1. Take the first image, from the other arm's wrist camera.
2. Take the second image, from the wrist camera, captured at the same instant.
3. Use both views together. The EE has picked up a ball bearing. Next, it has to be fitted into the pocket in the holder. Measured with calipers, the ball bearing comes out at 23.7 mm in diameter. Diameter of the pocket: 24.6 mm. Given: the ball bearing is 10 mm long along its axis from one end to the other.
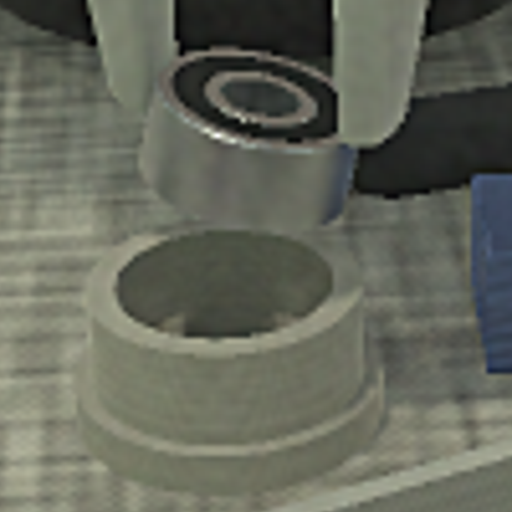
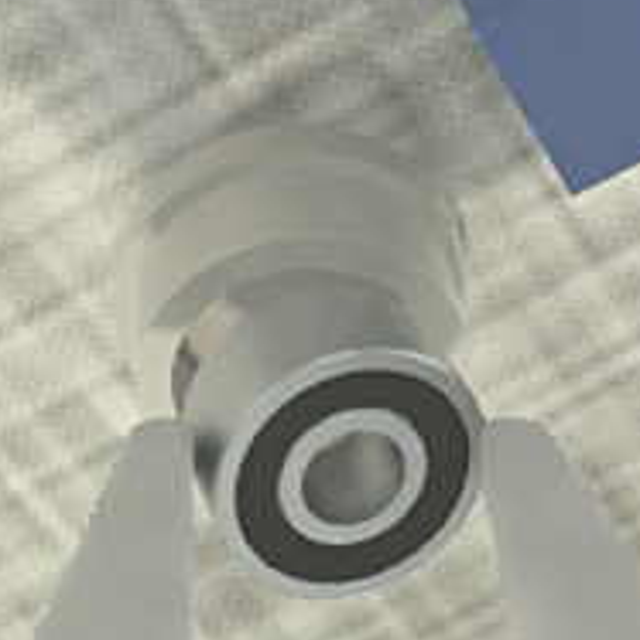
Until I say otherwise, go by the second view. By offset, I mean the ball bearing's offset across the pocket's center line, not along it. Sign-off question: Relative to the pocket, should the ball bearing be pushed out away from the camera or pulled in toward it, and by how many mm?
Out away from the camera, 5.2 mm
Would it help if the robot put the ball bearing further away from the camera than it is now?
Yes
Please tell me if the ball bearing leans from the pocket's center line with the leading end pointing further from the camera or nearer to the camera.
Further
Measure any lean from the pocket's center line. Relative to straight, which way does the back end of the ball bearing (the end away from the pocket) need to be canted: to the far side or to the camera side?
Far side
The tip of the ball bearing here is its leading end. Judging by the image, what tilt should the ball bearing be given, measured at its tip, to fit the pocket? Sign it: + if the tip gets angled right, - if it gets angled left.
13°
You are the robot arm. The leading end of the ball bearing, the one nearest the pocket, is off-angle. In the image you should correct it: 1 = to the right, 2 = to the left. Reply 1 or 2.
1
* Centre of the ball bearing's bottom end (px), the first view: [242, 178]
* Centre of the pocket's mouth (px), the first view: [223, 282]
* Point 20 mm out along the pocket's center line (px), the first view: [216, 121]
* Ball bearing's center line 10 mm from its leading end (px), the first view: [260, 99]
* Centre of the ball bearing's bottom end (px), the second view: [315, 408]
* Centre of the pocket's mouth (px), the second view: [303, 378]
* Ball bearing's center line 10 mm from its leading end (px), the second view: [352, 476]
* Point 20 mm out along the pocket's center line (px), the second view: [325, 533]
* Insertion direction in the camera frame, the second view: [-0.05, -0.41, 0.91]
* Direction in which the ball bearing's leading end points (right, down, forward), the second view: [-0.26, -0.30, 0.92]
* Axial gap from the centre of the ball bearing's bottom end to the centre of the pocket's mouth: 10.6 mm
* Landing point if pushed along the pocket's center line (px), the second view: [304, 332]
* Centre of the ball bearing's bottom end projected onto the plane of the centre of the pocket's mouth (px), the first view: [246, 261]
